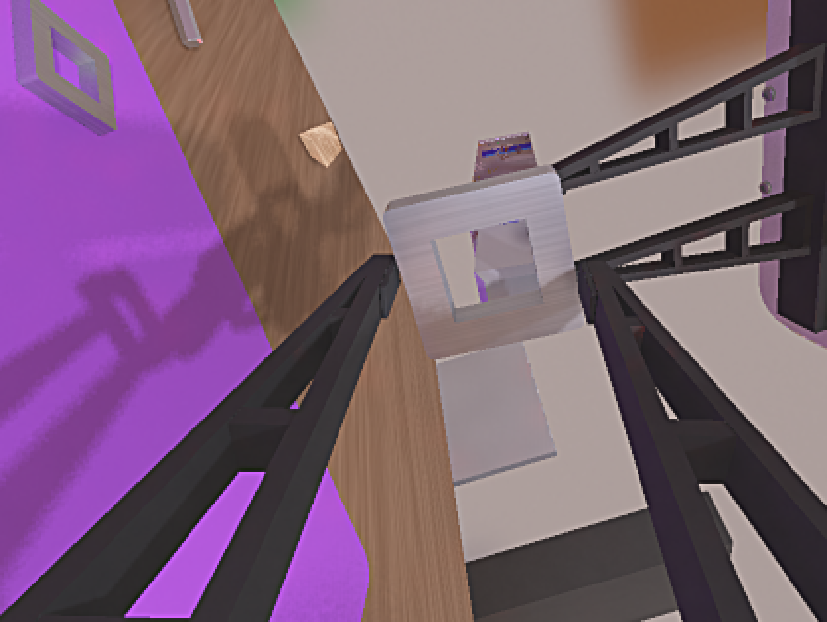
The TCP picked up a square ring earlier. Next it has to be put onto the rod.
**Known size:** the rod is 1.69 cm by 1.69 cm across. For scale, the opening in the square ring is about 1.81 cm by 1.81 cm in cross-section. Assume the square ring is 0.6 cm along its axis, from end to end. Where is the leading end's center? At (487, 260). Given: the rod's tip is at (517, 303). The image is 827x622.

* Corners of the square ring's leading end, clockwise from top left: (384, 202), (552, 162), (579, 312), (430, 345)
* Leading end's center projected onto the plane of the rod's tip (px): (488, 245)
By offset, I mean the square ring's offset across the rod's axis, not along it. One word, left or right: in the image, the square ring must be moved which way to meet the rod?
right
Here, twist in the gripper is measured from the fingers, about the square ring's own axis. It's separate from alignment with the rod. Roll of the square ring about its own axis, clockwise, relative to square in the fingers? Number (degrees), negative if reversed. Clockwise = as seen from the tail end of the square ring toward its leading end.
-15
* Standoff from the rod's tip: 8.0 mm
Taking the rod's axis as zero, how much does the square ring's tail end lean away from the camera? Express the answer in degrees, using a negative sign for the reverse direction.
-1
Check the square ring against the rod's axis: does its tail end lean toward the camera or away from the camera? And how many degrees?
1 deg toward
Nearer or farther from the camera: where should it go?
farther
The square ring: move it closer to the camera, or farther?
Farther
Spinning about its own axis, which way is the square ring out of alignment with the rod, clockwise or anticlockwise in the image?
It's out anticlockwise.
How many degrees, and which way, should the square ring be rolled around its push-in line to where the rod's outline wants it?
3° clockwise.
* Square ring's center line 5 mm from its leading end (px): (488, 270)
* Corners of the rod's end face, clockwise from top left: (484, 282), (541, 273), (549, 323), (494, 332)
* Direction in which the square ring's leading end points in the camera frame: [-0.05, -0.43, 0.90]
